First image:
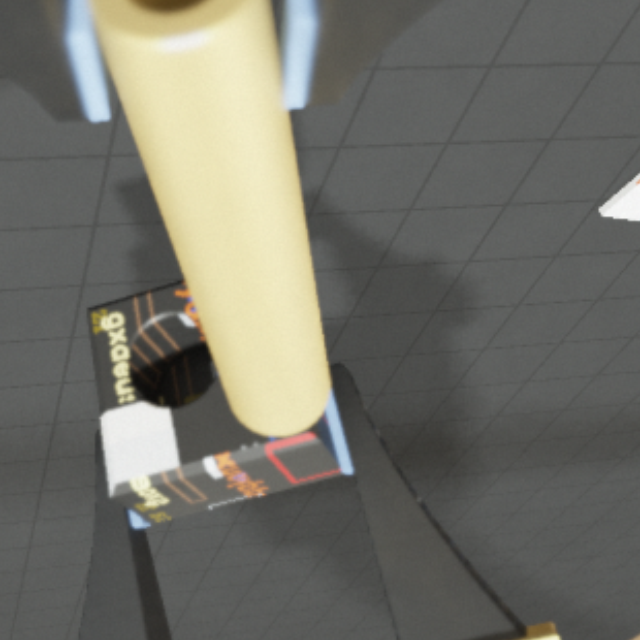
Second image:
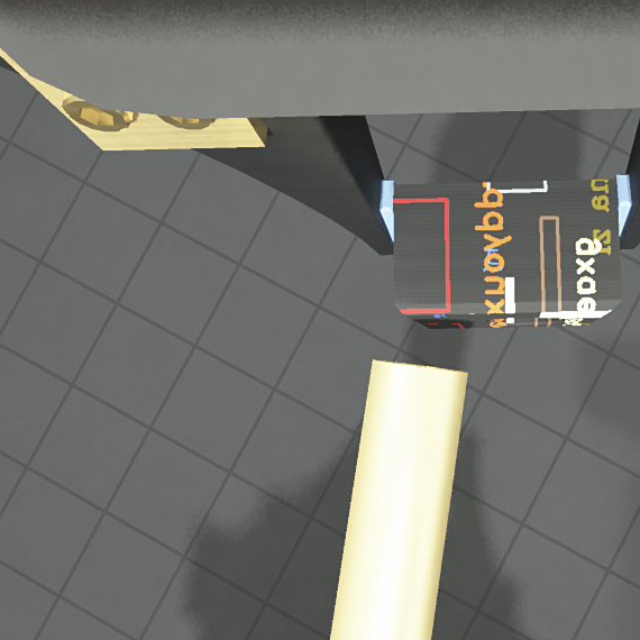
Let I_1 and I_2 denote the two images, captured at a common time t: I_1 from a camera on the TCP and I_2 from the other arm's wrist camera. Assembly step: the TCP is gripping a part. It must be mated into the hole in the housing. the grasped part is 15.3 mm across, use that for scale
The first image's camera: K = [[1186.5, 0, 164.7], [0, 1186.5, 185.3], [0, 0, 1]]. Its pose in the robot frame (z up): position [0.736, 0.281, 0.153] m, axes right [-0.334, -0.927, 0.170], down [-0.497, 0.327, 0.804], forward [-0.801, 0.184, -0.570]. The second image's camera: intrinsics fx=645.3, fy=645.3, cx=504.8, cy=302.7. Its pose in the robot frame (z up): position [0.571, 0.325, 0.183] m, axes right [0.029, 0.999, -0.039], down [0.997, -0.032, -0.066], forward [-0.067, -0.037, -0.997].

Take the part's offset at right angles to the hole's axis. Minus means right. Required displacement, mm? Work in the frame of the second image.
-18.0 mm
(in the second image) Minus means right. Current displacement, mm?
18.0 mm
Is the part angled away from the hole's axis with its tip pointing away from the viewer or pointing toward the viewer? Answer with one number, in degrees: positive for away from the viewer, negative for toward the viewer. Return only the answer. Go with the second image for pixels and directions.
-1
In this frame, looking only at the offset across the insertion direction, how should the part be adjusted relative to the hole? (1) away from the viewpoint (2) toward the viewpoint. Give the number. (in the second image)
1
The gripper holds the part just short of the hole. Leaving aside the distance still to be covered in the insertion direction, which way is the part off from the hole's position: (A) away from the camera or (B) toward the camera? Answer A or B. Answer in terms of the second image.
B
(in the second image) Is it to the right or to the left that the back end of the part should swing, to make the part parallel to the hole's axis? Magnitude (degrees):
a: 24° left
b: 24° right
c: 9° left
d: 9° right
d
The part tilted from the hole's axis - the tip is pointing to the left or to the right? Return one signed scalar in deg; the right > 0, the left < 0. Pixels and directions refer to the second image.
9
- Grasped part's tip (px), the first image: (278, 386)
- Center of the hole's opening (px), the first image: (172, 359)
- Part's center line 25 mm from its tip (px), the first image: (260, 315)
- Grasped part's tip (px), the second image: (420, 366)
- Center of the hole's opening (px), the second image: (526, 321)
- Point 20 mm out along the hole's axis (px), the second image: (529, 434)
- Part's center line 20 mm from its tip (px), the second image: (402, 493)
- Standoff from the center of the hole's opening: 7.7 mm
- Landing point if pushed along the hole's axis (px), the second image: (420, 318)
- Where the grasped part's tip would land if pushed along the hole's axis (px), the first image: (290, 402)
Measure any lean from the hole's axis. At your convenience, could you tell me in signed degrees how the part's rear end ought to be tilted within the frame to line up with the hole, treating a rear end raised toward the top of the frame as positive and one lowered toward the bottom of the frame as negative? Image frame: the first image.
-2°
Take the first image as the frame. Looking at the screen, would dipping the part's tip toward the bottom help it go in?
No
